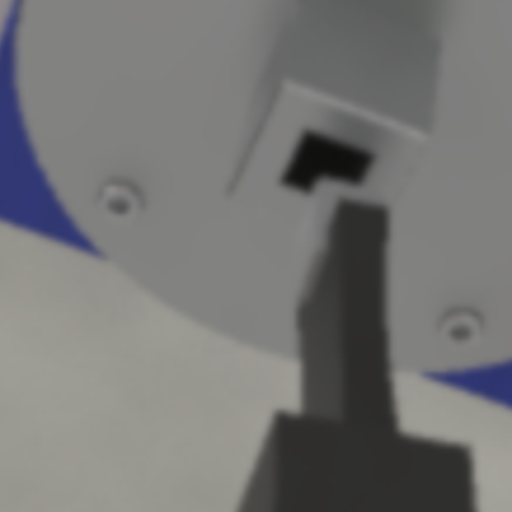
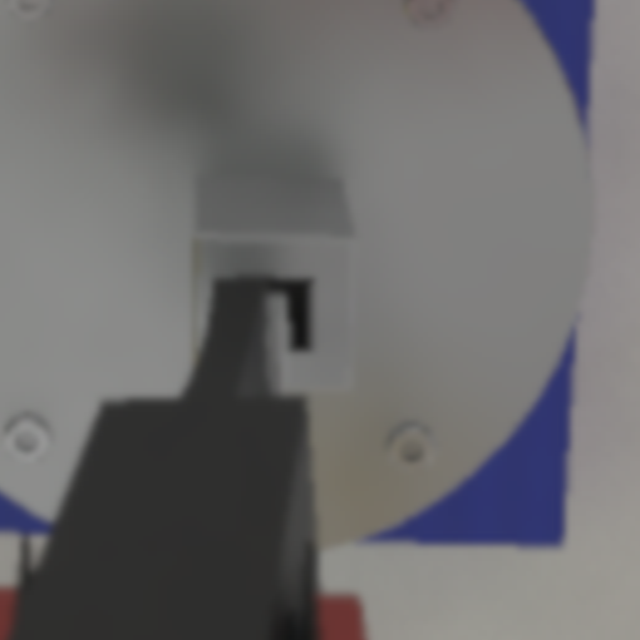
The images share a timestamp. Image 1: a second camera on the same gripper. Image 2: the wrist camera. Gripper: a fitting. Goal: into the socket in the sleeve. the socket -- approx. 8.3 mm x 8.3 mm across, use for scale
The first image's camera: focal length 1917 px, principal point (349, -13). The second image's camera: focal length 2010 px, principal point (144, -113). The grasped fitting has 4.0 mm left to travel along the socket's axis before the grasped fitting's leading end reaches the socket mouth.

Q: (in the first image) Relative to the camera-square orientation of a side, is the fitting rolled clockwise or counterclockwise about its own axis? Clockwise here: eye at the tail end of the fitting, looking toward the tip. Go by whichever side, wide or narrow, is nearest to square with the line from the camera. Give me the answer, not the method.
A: Clockwise
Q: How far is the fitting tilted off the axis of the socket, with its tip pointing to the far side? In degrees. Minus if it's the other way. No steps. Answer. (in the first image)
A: -3
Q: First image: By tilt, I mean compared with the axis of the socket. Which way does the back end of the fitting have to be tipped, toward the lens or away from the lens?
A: Toward the lens
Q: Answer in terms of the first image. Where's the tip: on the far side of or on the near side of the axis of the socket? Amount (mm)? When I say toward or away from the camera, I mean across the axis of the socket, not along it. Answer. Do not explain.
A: 1.1 mm to the far side
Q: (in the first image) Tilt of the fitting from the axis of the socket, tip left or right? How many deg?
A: 7 degrees left
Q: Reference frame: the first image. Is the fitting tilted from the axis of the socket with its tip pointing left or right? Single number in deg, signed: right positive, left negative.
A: -7
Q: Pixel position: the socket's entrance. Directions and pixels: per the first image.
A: (326, 169)
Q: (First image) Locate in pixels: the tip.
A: (340, 202)
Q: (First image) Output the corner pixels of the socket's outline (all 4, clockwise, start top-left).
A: (304, 126), (377, 154), (348, 210), (277, 183)
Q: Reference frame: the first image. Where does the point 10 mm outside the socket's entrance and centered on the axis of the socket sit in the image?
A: (316, 226)
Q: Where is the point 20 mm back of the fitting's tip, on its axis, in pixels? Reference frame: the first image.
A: (343, 337)
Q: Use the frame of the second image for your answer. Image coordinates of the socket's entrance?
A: (273, 313)
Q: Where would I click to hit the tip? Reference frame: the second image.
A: (253, 322)
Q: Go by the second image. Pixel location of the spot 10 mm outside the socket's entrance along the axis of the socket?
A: (277, 352)
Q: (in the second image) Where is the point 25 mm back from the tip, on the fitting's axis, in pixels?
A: (229, 424)
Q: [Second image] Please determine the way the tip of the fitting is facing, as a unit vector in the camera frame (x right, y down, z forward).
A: [0.14, -0.16, 0.98]
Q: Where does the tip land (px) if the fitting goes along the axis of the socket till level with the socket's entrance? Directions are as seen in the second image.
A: (252, 308)
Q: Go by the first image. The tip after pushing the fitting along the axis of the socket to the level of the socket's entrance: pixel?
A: (344, 180)
